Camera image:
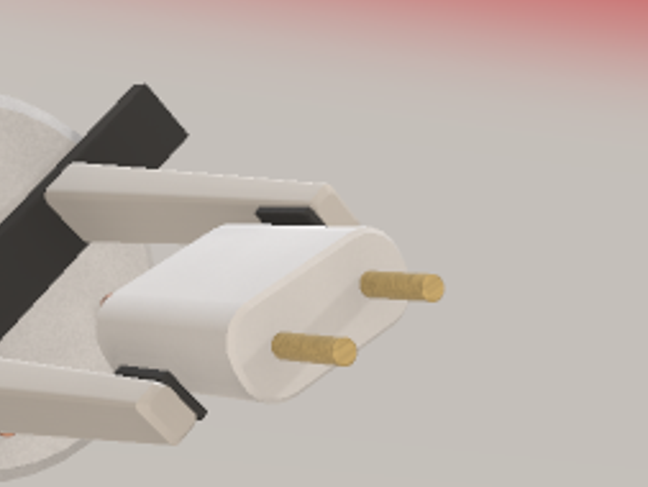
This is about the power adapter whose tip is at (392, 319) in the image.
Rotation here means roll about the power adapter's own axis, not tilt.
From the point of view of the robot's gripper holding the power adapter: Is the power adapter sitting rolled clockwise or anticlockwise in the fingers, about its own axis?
Anticlockwise
